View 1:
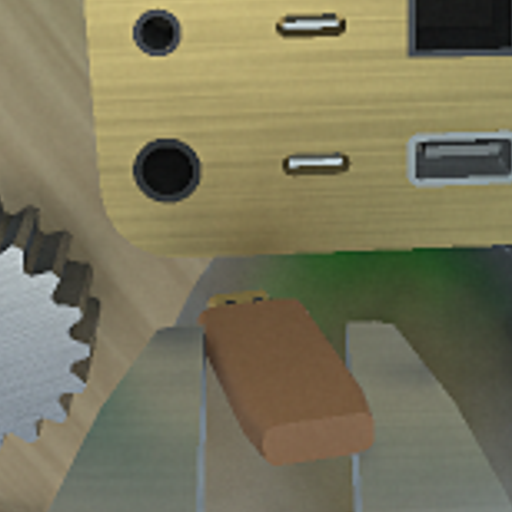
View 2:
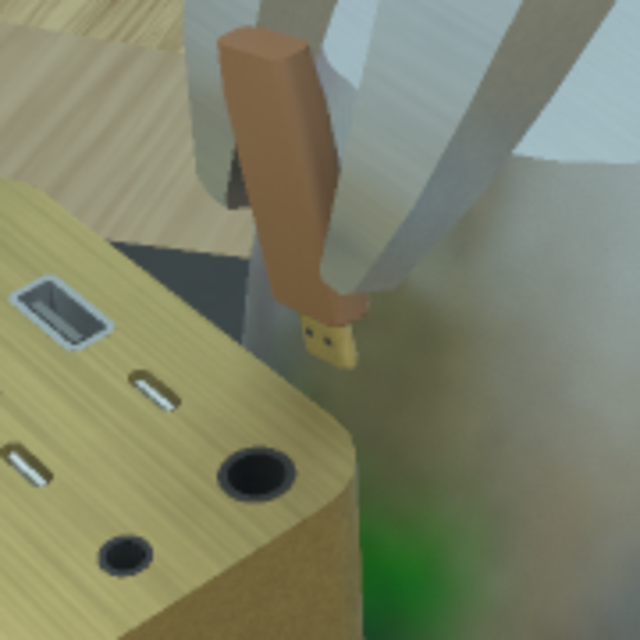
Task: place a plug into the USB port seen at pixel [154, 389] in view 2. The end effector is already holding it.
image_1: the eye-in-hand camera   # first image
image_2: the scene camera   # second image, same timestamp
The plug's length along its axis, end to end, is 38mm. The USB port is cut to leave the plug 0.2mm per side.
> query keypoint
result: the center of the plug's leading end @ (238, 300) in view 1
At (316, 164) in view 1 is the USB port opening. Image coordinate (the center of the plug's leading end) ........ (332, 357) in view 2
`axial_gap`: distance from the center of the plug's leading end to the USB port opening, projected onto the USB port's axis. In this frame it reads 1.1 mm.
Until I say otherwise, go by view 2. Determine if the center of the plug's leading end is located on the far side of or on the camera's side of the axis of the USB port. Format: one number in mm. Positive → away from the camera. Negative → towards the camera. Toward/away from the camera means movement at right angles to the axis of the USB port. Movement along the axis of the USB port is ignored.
1
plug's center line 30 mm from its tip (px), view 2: (278, 116)
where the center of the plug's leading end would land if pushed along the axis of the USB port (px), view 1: (238, 296)
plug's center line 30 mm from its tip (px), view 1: (298, 403)
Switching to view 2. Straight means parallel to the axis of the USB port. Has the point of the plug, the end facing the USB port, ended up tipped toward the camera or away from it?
Toward the camera
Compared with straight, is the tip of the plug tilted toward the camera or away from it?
The tip is tilted 12° toward the camera.
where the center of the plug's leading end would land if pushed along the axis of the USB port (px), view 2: (333, 364)
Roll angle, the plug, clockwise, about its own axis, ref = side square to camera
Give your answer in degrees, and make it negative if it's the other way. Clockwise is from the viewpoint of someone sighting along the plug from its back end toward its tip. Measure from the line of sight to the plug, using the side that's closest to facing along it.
-31
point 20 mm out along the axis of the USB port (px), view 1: (323, 217)
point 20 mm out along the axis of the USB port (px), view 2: (133, 251)
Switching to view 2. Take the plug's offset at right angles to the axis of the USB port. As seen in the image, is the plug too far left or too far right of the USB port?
Too far right
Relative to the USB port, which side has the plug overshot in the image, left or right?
Right
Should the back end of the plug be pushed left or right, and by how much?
Right, 8°
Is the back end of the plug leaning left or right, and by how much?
Left, 8°
